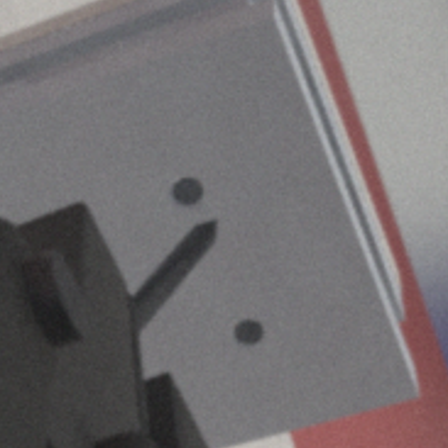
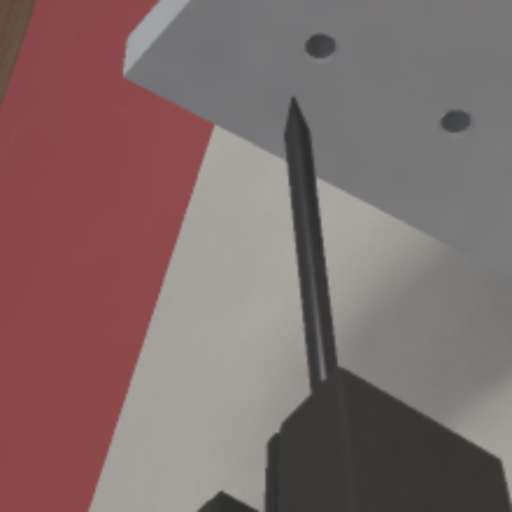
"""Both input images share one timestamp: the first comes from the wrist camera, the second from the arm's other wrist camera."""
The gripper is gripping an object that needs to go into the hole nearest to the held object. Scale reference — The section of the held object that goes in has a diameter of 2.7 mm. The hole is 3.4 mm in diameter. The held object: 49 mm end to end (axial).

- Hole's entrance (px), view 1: (187, 193)
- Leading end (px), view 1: (215, 221)
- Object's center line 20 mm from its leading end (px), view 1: (145, 303)
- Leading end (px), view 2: (293, 97)
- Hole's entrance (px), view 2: (320, 48)
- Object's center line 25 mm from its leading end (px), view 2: (320, 345)
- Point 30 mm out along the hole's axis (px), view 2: (331, 274)
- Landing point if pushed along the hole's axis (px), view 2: (291, 35)
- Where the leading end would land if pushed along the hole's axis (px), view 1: (217, 180)
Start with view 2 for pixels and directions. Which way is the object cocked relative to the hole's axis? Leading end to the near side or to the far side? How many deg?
Near side, 16.9°
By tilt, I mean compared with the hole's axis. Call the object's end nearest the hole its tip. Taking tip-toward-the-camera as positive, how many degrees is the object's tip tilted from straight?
16.9 degrees
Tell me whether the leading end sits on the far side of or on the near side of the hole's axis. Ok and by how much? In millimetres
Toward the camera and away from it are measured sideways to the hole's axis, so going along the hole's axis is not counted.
Near side, 2.0 mm
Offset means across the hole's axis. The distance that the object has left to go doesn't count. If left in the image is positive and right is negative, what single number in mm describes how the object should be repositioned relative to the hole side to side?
-3.0 mm
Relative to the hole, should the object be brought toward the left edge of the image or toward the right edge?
It should be brought toward the right edge.
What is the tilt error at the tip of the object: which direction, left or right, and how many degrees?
Left, 4.3°
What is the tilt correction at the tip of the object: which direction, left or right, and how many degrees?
Right, 4.3°
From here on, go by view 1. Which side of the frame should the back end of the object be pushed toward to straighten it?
Right
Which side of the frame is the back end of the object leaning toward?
Left
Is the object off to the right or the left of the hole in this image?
The right
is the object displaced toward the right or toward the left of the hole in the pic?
toward the right
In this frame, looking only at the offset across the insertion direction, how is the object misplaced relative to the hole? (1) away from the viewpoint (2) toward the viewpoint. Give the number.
2
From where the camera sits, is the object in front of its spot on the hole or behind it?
in front
